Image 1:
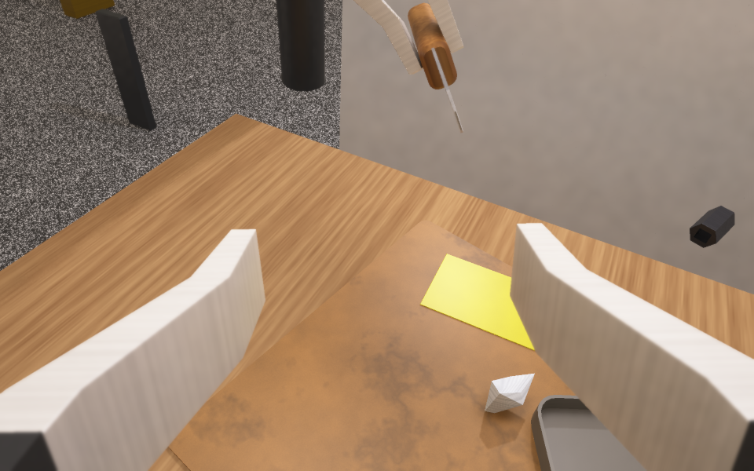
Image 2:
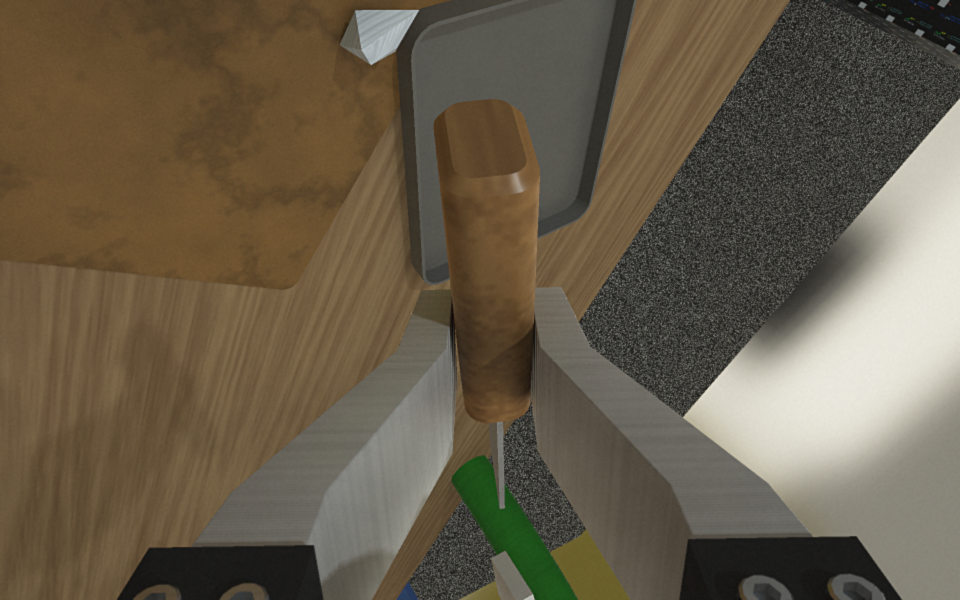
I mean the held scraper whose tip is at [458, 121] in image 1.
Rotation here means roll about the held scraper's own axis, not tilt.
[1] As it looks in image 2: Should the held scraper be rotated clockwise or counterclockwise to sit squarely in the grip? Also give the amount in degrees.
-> 6.6 deg clockwise

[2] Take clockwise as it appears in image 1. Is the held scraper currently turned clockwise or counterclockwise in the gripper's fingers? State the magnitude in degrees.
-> 6.6 deg clockwise

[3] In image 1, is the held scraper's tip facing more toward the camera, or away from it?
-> toward
